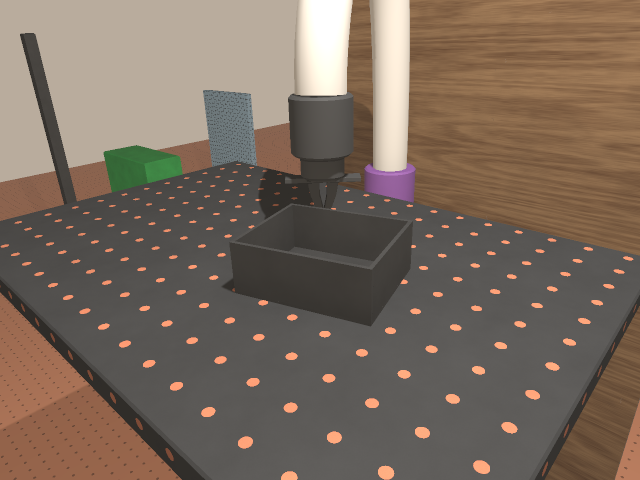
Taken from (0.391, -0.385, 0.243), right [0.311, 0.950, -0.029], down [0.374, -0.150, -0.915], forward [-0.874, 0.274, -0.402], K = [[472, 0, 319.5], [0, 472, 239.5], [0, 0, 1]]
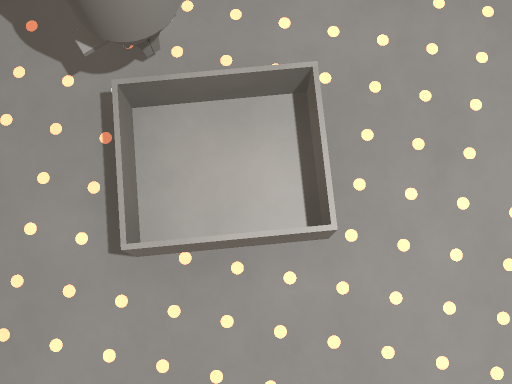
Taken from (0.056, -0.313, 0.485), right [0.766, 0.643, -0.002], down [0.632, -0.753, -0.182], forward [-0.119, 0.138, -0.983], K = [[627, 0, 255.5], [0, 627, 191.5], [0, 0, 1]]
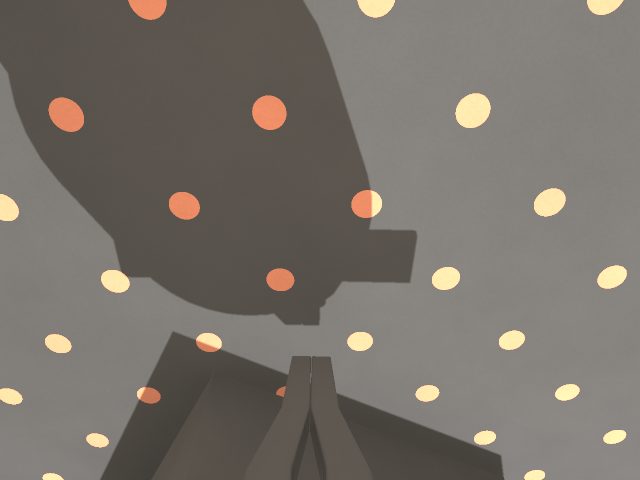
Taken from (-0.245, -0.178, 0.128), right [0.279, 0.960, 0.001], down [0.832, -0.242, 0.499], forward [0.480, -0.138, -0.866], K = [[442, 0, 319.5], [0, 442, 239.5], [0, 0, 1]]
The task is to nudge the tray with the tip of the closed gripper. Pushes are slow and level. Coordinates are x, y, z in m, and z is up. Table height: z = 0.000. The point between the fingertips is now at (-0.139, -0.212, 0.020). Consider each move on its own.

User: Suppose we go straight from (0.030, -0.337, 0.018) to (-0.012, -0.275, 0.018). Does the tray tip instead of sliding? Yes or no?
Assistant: No

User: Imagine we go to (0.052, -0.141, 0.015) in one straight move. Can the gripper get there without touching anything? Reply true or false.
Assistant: false

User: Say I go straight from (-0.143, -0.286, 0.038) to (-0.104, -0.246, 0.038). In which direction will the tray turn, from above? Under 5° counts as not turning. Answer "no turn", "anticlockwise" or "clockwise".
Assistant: clockwise

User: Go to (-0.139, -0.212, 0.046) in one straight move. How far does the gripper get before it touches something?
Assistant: All the way

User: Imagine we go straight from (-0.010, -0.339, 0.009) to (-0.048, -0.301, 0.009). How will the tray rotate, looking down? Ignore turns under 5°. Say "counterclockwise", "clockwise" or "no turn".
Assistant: clockwise

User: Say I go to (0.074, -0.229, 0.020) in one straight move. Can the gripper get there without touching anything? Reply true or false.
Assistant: false
